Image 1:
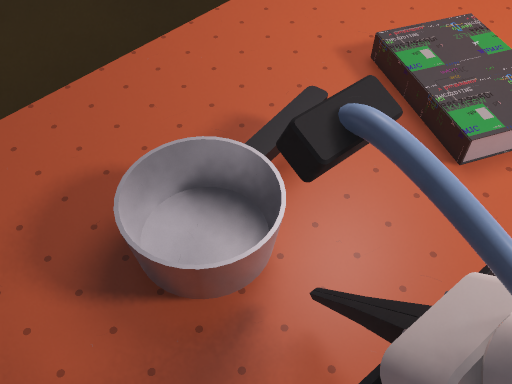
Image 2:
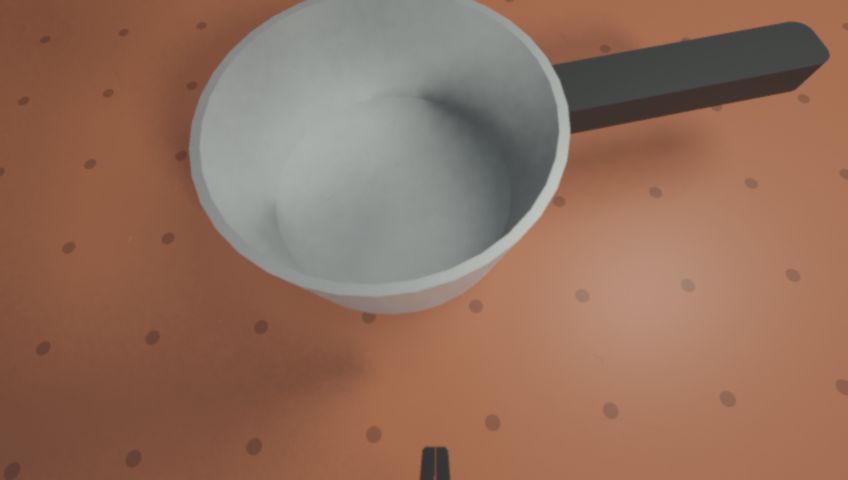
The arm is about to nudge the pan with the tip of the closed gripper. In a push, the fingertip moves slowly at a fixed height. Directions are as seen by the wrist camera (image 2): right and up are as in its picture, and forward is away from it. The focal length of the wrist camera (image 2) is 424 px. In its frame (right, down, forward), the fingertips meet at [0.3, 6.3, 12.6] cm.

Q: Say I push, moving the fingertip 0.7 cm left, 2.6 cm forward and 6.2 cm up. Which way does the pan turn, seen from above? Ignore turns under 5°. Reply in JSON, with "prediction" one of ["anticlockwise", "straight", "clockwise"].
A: {"prediction": "straight"}

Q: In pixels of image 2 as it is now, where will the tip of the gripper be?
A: [414, 242]

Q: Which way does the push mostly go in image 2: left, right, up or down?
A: up

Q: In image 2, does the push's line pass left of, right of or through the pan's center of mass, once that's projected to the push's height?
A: Through it

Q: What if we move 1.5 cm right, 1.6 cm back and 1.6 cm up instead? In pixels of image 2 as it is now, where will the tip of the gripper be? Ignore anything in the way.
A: [494, 420]

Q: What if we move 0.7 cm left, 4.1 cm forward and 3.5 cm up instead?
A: [413, 311]

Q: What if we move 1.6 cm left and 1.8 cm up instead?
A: [381, 391]

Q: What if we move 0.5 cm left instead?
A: [419, 449]
